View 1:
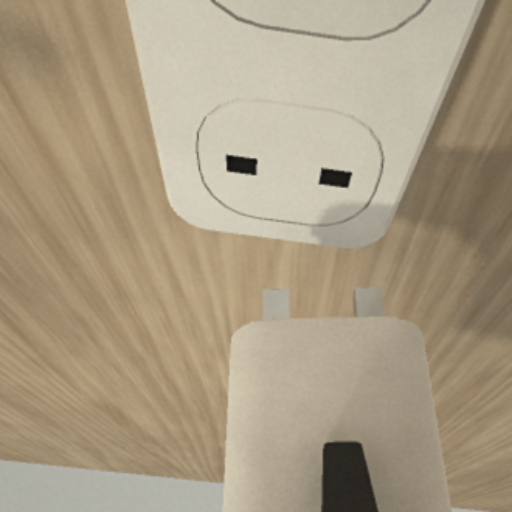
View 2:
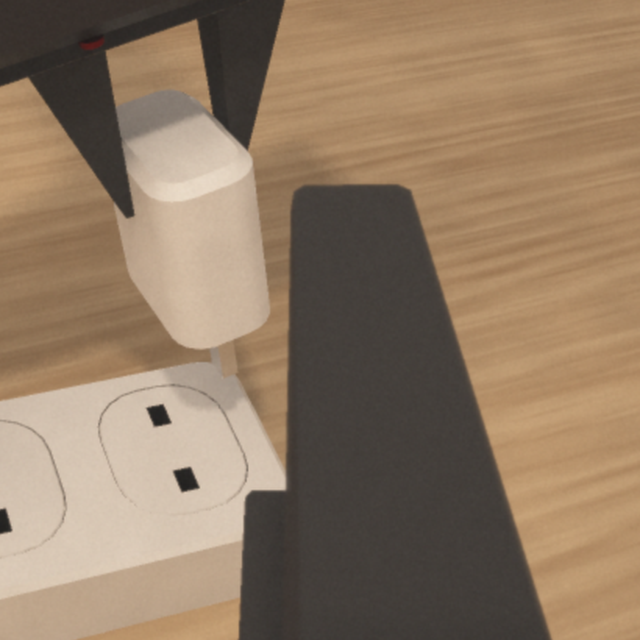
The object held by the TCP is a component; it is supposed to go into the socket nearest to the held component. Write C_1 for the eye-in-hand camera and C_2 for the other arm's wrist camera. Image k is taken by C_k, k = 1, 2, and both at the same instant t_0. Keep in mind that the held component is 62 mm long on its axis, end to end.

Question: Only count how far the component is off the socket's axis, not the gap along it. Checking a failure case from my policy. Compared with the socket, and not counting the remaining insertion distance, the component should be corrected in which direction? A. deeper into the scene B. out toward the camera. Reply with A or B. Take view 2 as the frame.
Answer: B
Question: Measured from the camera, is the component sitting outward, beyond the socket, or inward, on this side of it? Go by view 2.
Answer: Outward
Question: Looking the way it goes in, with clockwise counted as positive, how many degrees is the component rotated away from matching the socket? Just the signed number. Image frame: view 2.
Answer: -5
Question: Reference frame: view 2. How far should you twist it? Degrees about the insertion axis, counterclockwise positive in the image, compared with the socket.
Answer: -5
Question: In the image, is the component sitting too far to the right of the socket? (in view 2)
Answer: Yes
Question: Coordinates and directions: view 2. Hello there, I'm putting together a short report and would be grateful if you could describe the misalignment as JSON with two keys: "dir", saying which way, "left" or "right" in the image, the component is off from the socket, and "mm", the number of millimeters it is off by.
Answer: {"dir": "right", "mm": 6.0}
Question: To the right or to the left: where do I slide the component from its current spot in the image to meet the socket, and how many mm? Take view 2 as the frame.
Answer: To the left, 6.0 mm
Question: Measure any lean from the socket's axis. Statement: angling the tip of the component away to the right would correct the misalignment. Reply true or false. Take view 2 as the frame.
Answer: false
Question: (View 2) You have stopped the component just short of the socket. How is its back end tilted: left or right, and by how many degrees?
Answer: Left, 11°
